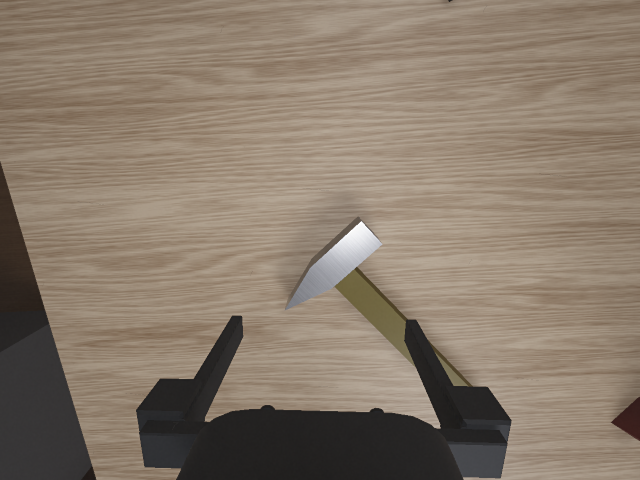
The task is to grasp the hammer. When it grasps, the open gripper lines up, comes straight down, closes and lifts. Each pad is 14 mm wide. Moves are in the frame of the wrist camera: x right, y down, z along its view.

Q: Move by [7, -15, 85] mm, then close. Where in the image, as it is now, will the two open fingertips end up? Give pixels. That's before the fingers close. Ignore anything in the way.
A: [276, 281] and [385, 283]

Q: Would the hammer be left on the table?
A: Yes

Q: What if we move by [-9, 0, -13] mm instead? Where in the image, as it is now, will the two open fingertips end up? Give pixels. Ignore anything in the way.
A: [220, 333] and [395, 337]

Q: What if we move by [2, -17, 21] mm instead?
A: [253, 291] and [398, 294]

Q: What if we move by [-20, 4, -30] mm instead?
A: [185, 352] and [380, 357]

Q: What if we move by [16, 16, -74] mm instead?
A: [236, 436] and [515, 444]
